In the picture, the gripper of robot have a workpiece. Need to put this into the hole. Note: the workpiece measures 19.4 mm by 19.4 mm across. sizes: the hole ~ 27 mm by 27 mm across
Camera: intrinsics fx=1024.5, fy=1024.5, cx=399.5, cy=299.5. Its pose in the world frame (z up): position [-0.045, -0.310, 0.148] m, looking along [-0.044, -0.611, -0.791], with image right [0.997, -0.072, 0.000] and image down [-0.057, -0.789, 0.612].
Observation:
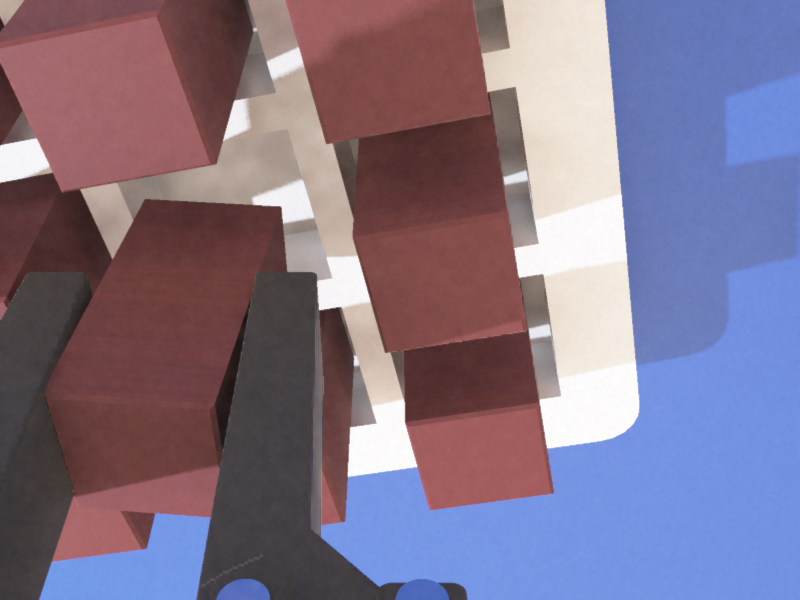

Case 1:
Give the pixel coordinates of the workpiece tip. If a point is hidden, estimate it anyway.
(221, 256)
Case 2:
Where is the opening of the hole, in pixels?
(225, 222)
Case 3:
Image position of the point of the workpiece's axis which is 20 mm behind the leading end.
(185, 347)
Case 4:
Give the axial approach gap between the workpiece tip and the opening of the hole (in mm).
8.5
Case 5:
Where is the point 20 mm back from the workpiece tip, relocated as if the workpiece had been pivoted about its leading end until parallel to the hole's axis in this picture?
(200, 345)
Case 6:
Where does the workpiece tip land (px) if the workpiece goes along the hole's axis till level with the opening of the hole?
(229, 224)
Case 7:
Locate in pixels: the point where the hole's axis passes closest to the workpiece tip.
(217, 254)
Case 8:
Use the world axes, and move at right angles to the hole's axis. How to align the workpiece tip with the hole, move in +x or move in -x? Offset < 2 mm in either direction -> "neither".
neither
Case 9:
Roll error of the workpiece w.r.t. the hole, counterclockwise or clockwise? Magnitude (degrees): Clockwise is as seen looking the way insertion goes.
12° clockwise
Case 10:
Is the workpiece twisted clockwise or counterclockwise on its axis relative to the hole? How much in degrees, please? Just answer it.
12° clockwise
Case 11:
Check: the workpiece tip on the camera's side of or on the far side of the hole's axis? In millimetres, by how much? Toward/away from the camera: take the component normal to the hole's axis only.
0.1 mm to the far side
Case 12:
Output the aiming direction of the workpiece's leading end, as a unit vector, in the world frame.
[0.10, 0.01, -1.00]
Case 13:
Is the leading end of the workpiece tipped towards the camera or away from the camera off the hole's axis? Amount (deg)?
3° towards
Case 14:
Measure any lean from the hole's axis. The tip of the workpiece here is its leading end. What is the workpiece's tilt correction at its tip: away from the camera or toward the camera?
The tip needs 3° away from the camera.
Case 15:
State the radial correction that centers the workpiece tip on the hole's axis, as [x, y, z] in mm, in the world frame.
[-0.5, 0.3, 0.0]
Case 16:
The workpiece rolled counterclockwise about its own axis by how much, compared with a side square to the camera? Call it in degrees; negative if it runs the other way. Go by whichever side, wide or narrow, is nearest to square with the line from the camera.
23
